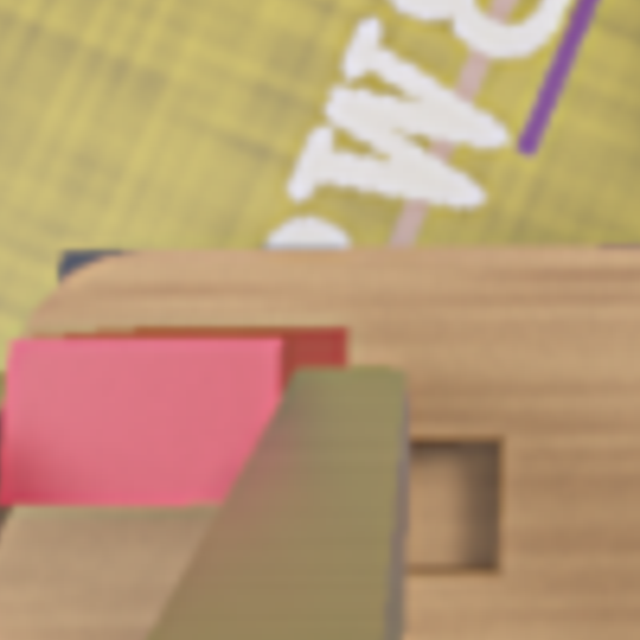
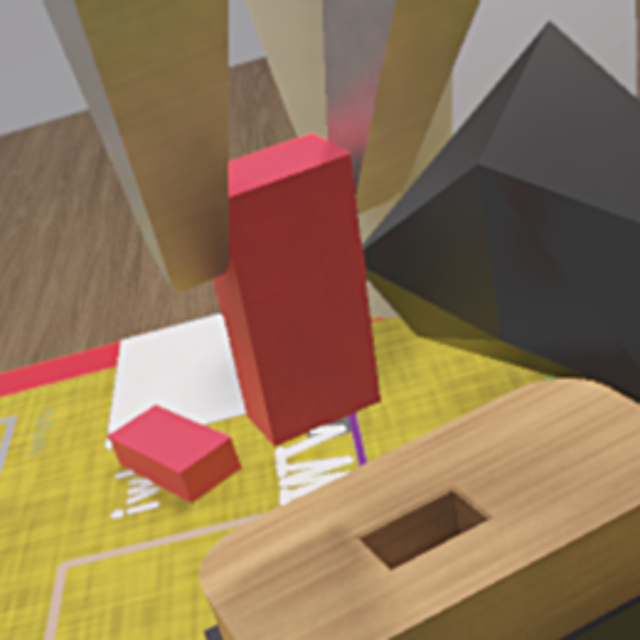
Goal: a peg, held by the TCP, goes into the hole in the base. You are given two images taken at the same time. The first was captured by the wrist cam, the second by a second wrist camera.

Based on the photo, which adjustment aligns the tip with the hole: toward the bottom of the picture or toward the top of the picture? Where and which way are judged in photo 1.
down
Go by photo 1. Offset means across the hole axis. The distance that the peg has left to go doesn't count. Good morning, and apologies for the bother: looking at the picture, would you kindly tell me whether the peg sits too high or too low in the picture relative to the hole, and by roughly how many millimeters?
Too high, by 7.0 mm
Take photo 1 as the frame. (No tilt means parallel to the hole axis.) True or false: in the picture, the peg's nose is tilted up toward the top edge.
True
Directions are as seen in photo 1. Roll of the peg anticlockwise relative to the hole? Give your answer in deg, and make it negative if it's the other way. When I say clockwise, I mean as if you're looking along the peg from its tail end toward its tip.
0
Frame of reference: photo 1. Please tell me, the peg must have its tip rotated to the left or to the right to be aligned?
To the right.
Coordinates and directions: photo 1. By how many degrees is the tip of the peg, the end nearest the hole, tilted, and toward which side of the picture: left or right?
3° to the left
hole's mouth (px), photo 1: (394, 507)
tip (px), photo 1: (233, 394)
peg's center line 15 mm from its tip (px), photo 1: (188, 407)
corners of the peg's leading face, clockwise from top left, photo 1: (125, 328), (349, 326), (343, 462), (116, 465)
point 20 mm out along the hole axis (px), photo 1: (341, 515)
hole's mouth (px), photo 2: (422, 526)
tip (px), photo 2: (312, 409)
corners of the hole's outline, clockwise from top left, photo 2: (357, 535), (452, 487), (489, 517), (390, 569)
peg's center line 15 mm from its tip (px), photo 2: (291, 290)
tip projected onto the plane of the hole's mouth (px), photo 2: (344, 526)
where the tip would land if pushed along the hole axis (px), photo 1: (291, 400)
